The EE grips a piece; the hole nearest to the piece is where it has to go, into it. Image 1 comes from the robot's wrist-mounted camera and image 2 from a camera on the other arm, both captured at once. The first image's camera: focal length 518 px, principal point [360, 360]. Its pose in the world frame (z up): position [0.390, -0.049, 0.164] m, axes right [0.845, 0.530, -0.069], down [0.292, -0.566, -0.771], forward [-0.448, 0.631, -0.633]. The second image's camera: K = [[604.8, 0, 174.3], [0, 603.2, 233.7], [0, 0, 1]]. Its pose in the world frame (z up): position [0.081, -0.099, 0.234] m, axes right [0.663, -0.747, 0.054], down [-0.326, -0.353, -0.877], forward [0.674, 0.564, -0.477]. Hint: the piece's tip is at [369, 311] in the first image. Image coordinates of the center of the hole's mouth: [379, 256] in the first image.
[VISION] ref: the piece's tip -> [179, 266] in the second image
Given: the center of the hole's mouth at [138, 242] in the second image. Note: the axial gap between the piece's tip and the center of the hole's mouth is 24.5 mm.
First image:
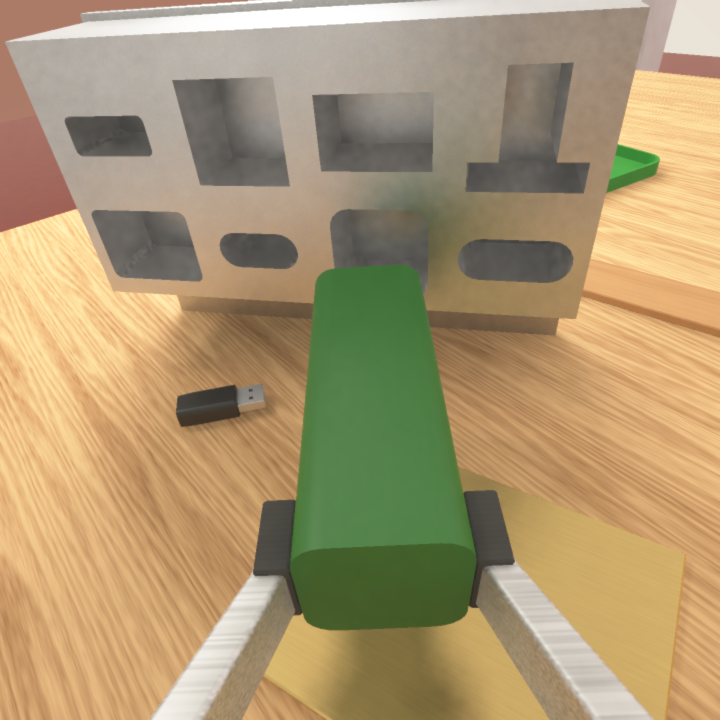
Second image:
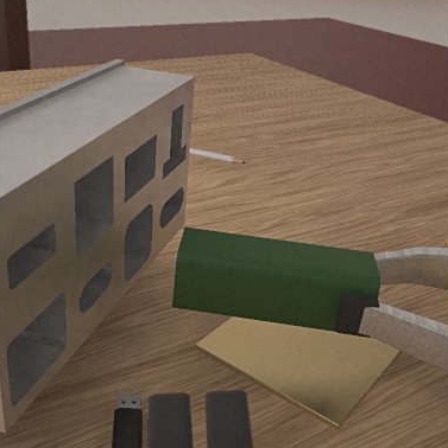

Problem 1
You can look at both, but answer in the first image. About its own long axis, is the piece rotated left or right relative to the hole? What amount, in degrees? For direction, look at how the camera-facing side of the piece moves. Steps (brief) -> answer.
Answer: Across its tip, its midline runs from [318, 313] to [420, 308]
Matched to the hole, that would run from [318, 314] to [420, 307]
So it's rolled about 1° right
Answer: 1° right
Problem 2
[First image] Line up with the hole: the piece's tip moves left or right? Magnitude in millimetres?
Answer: 3.3 mm left
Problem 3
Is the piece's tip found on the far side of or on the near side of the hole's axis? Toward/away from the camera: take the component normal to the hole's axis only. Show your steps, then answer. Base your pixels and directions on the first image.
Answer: The first image: tip at [369, 311], hole at [379, 256]
The second image: tip at [179, 266], hole at [138, 242]
Let g be the gap along the axis, d the offset away from the first image's camera, and s the offset to the right in the first image
s ≈ 3.3 mm
In the first image it looks 19.7 mm out along the axis: 0.5 g + 0.86 d - 0.01 s = 19.7
In the second image it looks 24.7 mm out along the axis: 0.94 g + 0.07 d + 0.34 s = 24.7
Solving: g = 24.4 mm, d = 8.7 mm
Answer: Far side
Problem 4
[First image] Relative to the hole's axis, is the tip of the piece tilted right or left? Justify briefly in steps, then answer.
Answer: Tip at [369, 311]
50 mm back along its center line: [374, 410]
If it were straight, that would be at [335, 407]
The difference has a component of 37.3 px right
At about 3.43 px/mm, that's 37.3 / 3.43 = 10.9 mm
Its back end leans asin(10.9 / 50) = 13° that way, so its tip points left
Answer: Left
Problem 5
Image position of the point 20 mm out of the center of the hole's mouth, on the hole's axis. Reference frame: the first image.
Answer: [369, 282]
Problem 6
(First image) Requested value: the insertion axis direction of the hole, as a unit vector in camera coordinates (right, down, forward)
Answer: [0.21, -0.63, 0.75]
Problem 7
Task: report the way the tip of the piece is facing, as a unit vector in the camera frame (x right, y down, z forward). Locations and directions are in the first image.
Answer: [-0.02, -0.65, 0.76]
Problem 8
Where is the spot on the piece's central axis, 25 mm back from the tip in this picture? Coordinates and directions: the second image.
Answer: [223, 272]
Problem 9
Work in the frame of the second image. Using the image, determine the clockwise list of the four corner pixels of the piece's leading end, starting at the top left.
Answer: [186, 222], [181, 277], [171, 312], [176, 253]
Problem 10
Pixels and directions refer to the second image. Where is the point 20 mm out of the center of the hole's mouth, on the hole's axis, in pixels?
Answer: [172, 250]
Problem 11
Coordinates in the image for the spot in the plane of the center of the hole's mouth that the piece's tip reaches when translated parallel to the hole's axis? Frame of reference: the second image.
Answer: [138, 256]
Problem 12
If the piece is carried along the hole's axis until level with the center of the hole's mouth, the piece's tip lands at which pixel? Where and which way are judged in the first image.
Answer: [381, 276]
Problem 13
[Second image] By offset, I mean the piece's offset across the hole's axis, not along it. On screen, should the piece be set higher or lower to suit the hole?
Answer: higher
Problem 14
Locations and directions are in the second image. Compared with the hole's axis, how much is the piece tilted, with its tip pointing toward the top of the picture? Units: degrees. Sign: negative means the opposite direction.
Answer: -6
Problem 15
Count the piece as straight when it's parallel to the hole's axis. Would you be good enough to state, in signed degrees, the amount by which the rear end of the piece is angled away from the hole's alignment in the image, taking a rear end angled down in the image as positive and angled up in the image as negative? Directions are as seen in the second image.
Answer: -6°
